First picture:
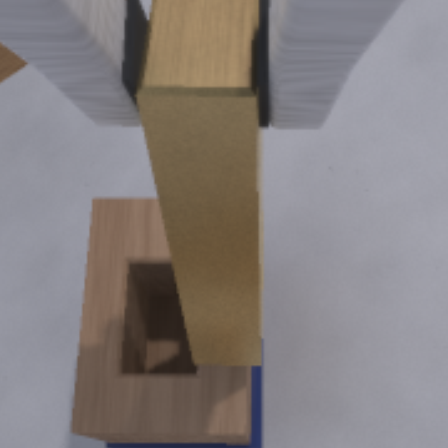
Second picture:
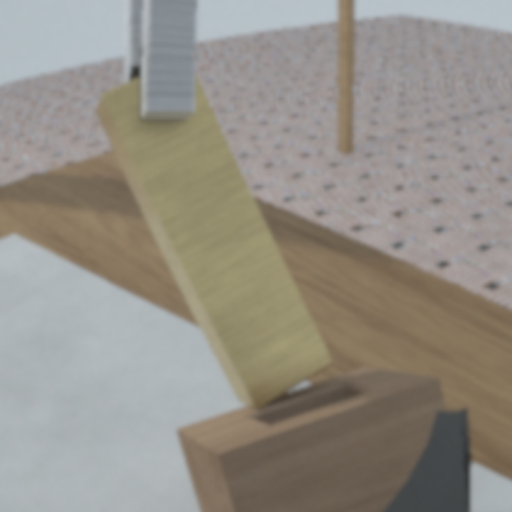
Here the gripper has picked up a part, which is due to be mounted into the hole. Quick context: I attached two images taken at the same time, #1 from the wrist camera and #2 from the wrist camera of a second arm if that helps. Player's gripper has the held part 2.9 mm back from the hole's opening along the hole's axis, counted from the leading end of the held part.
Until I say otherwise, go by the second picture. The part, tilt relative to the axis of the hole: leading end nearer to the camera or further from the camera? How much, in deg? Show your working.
If it were straight, the part would be seen about 80° from end-on
It's seen about 76° from end-on
Its tail end leans 80 - 76 = 4° nearer to the camera, so its leading end points further from the camera
So: Further, 4°

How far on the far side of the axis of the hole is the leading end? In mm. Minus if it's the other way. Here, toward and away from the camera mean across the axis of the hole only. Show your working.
The second picture: leading end at [286, 384], hole at [309, 402]
The first picture: leading end at [230, 317], hole at [161, 315]
Let g be the gap along the axis, d the offset away from the second picture's camera, and s the offset to the right in the second picture
s ≈ -4.8 mm
In the second picture it looks 6.2 mm out along the axis: 0.98 g + 0.21 d = 6.2
In the first picture it looks -9.7 mm out along the axis: 0.26 g - 0.79 d - 0.56 s = -9.7
Solving: g = 2.8 mm, d = 16.6 mm
So: 16.6

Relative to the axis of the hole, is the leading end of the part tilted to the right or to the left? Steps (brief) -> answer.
Leading end at [286, 384]
50 mm back along its center line: [204, 221]
If it were straight, that would be at [244, 206]
The difference has a component of 41.5 px to the left
At about 3.74 px/mm, that's 41.5 / 3.74 = 11.1 mm
Its tail end leans asin(11.1 / 50) = 13° that way, so its leading end points to the right
So: Right

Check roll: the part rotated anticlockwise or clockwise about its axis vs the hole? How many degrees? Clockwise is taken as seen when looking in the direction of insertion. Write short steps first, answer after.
Across its leading end, its midline runs from [251, 406] to [320, 364]
Matched to the hole, that would run from [251, 406] to [320, 363]
So it's rolled about 1° clockwise
So: Clockwise, 1°

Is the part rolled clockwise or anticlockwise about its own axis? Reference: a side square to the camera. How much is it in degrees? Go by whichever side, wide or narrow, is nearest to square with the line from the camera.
Anticlockwise, 15°
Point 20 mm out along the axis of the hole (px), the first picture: [148, 296]
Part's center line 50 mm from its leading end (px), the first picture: [219, 198]
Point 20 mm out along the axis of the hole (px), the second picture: [291, 326]
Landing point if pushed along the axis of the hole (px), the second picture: [289, 394]
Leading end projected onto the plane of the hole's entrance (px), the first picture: [230, 320]
